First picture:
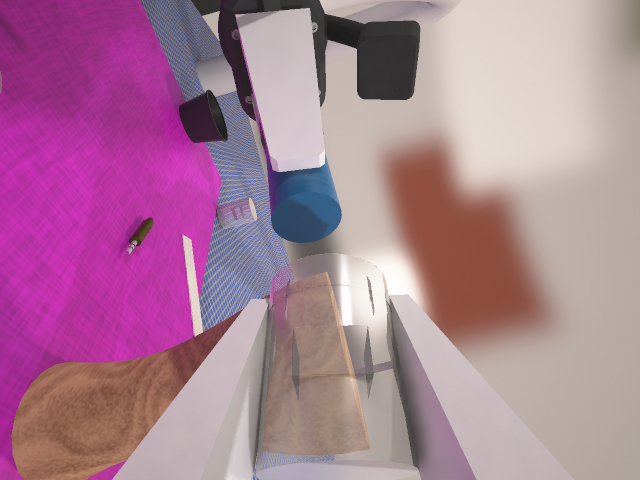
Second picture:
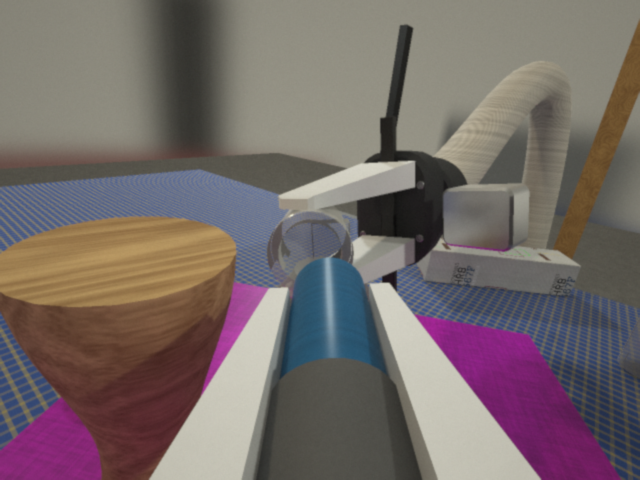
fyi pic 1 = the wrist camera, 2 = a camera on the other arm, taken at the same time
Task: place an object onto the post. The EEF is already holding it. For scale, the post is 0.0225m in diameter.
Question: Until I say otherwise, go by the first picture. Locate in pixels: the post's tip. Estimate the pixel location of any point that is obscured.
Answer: (306, 219)
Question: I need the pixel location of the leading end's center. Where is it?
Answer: (328, 289)
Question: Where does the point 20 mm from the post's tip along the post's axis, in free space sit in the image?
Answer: (315, 269)
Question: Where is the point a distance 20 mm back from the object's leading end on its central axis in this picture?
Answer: (331, 357)
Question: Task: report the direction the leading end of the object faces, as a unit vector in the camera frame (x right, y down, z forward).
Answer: [-0.02, -0.75, 0.66]
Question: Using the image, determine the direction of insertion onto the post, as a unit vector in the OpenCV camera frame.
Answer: [-0.15, -0.74, 0.66]
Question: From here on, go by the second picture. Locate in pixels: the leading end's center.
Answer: (310, 254)
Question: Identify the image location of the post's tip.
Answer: (329, 290)
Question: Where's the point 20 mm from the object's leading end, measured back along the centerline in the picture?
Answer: (312, 242)
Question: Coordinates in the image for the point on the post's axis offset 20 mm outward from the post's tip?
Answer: (327, 264)
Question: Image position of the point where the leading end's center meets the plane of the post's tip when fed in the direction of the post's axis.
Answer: (308, 282)
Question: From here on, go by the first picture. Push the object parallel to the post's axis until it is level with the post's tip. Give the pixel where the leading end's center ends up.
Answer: (317, 231)
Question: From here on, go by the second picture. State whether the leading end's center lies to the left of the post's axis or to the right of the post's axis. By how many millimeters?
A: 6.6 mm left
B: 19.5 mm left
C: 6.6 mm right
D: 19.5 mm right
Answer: A
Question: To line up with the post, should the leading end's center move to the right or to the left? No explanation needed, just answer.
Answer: Right
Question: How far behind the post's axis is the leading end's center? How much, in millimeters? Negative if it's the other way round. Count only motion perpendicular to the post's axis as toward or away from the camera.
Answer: -2.6
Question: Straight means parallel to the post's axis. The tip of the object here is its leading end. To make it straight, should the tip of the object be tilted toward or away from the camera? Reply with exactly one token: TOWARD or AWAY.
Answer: AWAY
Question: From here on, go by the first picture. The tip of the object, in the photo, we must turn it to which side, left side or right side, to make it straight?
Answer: left
